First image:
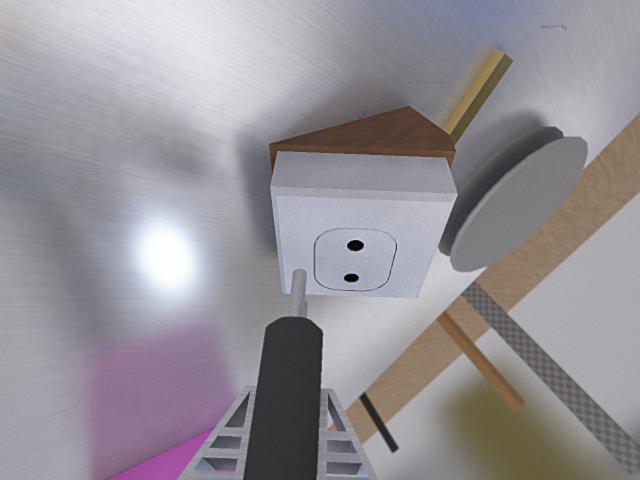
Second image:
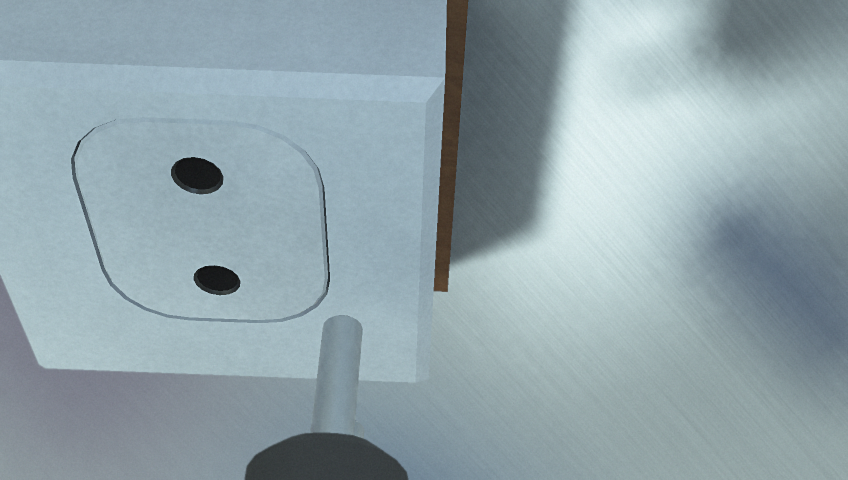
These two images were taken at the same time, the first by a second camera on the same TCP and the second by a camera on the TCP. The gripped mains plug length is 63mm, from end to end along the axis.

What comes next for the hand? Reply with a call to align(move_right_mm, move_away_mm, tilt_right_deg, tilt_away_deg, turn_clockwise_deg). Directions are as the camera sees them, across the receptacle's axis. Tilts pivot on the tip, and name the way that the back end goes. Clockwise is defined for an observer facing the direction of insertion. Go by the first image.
align(17.9, 6.5, 0, -4, 0)
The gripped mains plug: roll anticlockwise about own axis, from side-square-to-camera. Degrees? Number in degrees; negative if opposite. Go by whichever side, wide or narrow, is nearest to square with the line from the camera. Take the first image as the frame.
4
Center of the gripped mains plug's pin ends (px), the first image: (301, 287)
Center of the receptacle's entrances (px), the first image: (353, 262)
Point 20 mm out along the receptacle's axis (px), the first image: (354, 309)
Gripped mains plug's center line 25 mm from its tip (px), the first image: (294, 363)
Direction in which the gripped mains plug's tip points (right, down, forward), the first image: [0.03, -0.79, 0.62]
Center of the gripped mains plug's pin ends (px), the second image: (345, 378)
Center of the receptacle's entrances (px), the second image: (207, 231)
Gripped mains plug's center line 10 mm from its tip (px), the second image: (338, 450)
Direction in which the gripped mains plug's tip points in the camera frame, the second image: [0.02, -0.70, 0.71]
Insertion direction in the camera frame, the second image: [0.03, -0.74, 0.67]
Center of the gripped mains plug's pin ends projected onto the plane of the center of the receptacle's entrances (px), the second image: (355, 269)
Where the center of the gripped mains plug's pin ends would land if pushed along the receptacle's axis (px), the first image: (304, 249)
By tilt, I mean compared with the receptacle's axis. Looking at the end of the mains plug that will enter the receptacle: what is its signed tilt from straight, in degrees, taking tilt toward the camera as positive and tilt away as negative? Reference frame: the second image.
-4°
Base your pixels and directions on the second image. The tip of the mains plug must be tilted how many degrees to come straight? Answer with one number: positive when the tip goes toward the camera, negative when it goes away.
+4°
